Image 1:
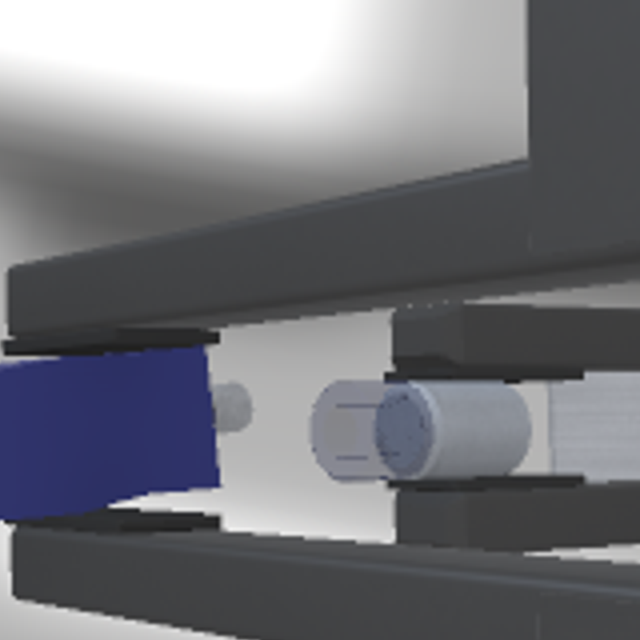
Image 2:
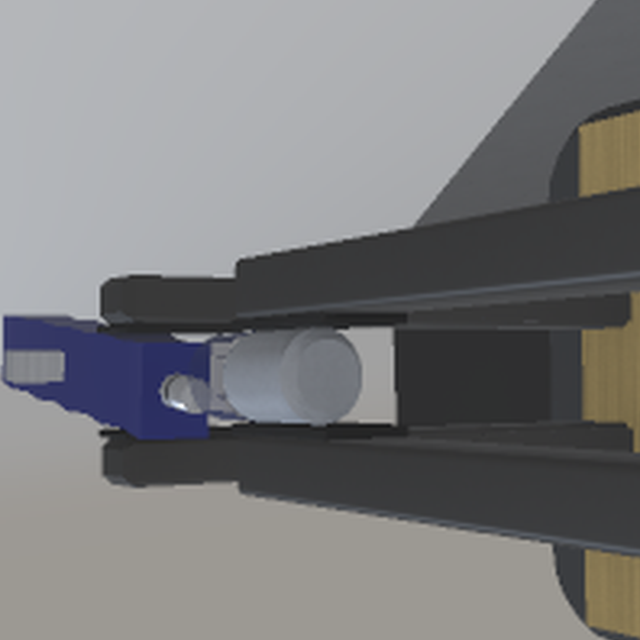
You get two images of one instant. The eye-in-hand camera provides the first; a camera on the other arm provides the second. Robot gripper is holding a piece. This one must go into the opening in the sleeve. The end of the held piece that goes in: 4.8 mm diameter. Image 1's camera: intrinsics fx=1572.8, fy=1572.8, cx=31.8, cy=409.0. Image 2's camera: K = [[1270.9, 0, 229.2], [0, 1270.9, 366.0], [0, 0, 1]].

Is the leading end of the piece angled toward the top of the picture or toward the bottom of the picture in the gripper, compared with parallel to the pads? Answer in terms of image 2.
down

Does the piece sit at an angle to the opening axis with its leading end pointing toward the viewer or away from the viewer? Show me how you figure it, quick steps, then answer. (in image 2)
Leading end at (197, 396)
50 mm back along its center line: (76, 362)
If it were straight, that would be at (67, 394)
The difference has a component of 8.0 px away from the viewer
At about 5.43 px/mm, that's 8.0 / 5.43 = 1.5 mm
Its tail end leans asin(1.5 / 50) = 2° that way, so its leading end points toward the viewer
Answer: toward

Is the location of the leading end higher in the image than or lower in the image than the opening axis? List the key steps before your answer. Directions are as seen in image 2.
Leading end at (197, 396), opening at (225, 376)
Gap along the axis ≈ 16.6 mm
Pushed straight in, it lands at (255, 397)
Its miss has a component of 20.6 px toward the bottom of the picture
Scale that way ≈ 7.93 px/mm
Offset = 20.6 / 7.93 = 2.6 mm
Answer: lower

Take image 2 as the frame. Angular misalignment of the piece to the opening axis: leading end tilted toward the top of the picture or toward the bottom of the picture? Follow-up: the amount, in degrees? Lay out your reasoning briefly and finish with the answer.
Leading end at (197, 396)
50 mm back along its center line: (76, 362)
If it were straight, that would be at (67, 394)
The difference has a component of 32.0 px toward the top of the picture
At about 5.77 px/mm, that's 32.0 / 5.77 = 5.5 mm
Its tail end leans asin(5.5 / 50) = 6° that way, so its leading end points toward the bottom of the picture
Answer: 6 deg down

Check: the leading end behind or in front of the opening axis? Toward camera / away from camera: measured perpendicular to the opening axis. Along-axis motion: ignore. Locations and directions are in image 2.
behind
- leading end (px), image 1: (237, 406)
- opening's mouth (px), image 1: (339, 431)
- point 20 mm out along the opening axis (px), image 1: (184, 434)
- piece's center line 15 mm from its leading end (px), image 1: (112, 425)
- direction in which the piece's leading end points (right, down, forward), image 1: [0.85, -0.12, 0.52]
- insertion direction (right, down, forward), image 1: [0.87, -0.01, 0.49]
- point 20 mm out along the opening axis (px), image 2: (157, 377)
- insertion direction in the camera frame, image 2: [0.47, -0.01, -0.88]
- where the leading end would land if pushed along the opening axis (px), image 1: (367, 405)

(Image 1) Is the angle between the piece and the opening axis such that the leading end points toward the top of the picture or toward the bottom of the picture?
up
